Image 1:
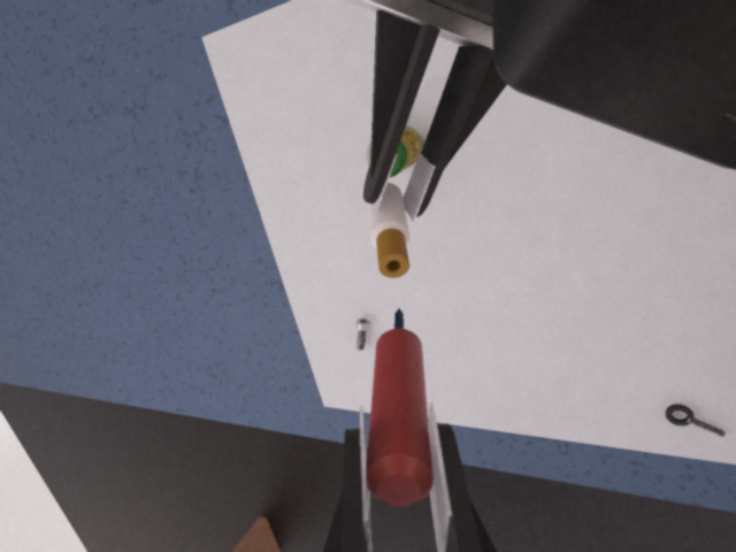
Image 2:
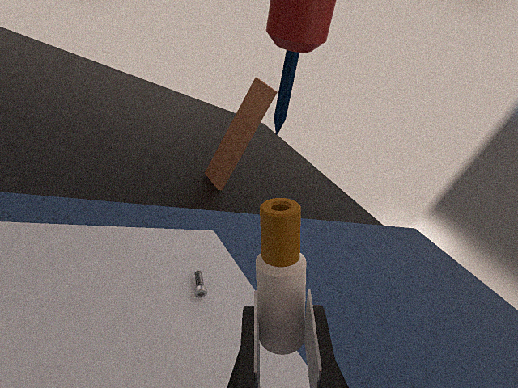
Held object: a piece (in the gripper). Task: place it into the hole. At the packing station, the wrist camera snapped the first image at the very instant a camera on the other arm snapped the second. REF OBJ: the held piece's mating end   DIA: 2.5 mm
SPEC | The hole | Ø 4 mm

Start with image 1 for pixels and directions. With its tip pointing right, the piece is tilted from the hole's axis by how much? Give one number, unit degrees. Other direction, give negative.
+3

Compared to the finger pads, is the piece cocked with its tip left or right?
Right

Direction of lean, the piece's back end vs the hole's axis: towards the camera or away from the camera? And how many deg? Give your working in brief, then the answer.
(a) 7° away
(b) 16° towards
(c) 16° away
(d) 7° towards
If it were straight, the piece would be seen about 44° from end-on
It's seen about 28° from end-on
Its back end leans 44 - 28 = 16° towards the camera, so its tip points away from the camera
So: b

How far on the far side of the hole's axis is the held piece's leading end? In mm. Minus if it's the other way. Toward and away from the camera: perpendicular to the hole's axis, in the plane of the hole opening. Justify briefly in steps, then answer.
Image 1: tip at (399, 308), hole at (394, 267)
Image 2: tip at (276, 134), hole at (280, 205)
Let g be the gap along the axis, d the offset away from image 1's camera, and s the offset to the right in image 1
s ≈ -0.1 mm
In image 1 it looks 11.1 mm out along the axis: 0.63 g + 0.78 d = 11.1
In image 2 it looks 15.0 mm out along the axis: 0.9 g + 0.38 d - 0.22 s = 15.0
Solving: g = 16.1 mm, d = 1.2 mm
So: +1.2

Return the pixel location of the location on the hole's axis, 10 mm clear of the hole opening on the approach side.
(396, 289)

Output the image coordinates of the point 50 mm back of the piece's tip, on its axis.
(399, 442)

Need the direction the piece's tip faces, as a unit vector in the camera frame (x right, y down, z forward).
[0.07, -0.40, 0.91]

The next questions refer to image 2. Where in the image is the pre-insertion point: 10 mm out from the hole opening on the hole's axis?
(279, 163)

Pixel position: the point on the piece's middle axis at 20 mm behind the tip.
(296, 33)

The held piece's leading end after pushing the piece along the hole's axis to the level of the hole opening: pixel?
(277, 203)

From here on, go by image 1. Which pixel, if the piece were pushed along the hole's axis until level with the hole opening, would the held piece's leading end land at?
(394, 270)

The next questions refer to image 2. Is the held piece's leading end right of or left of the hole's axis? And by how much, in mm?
Left, 0.6 mm
